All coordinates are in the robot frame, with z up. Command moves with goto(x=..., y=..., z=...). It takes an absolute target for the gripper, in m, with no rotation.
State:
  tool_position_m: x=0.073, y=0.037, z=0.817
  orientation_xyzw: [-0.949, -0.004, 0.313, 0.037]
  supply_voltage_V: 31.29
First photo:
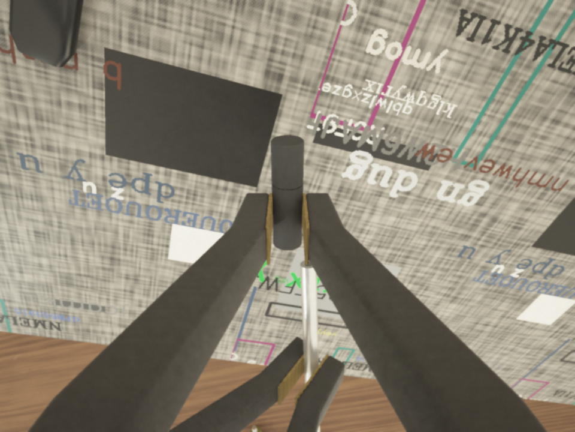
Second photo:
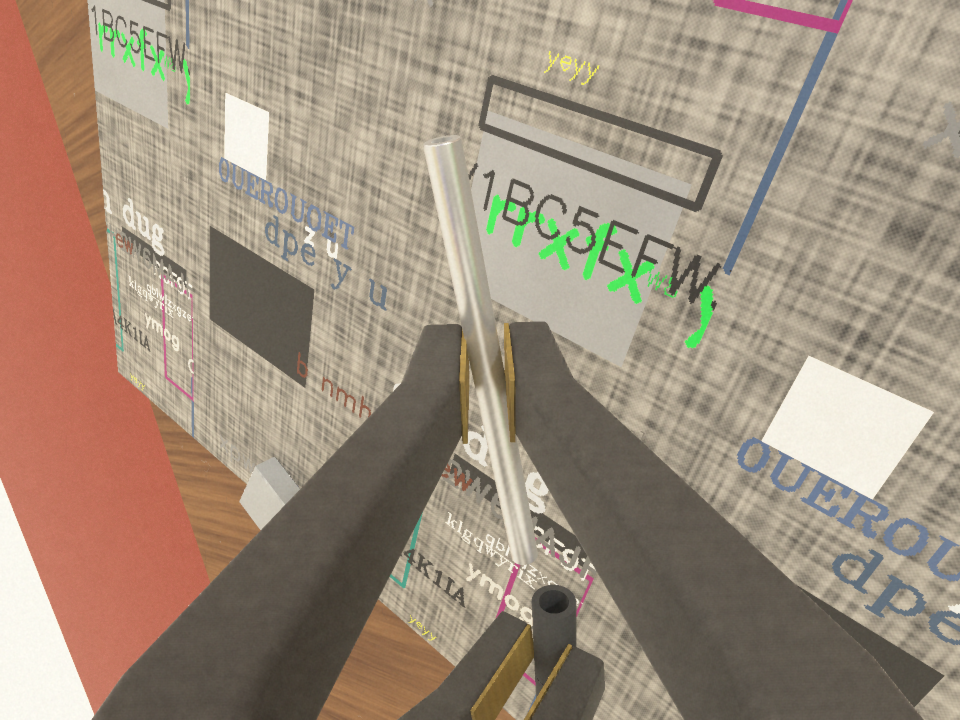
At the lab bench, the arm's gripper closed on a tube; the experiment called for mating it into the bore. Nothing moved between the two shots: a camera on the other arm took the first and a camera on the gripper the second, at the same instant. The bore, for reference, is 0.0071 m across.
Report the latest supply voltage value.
31.29 V
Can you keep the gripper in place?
goto(x=0.073, y=0.037, z=0.817)
